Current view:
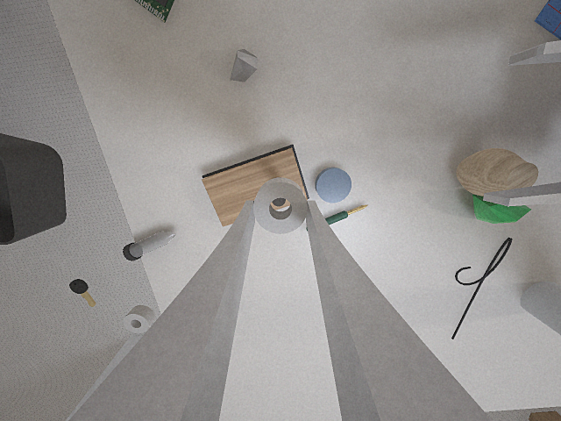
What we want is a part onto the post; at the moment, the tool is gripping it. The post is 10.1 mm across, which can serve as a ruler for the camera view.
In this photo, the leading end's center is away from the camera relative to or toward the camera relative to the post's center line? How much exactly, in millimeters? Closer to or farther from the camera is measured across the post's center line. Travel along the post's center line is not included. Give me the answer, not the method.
0.7 mm toward
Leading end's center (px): (280, 201)
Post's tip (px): (278, 199)
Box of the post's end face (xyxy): [271, 192, 285, 206]
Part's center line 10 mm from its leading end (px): (280, 206)
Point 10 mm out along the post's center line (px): (278, 203)
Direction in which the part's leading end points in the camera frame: [0.00, -0.32, 0.95]

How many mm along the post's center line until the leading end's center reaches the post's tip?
Hard to tell from this far: about 0 to 10 mm. A closer look would help.
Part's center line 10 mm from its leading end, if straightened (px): (280, 206)
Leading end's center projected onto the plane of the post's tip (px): (280, 198)
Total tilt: 0°
